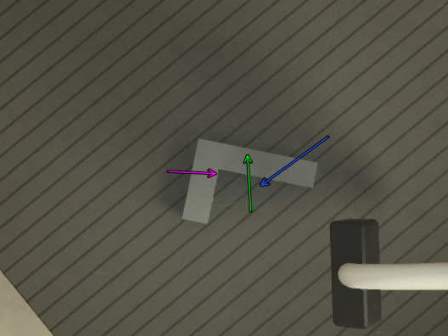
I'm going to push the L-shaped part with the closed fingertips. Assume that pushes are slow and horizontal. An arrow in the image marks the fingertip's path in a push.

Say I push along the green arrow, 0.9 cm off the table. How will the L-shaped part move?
It slides, and turns counterclockwise by about 20° (seen from above).
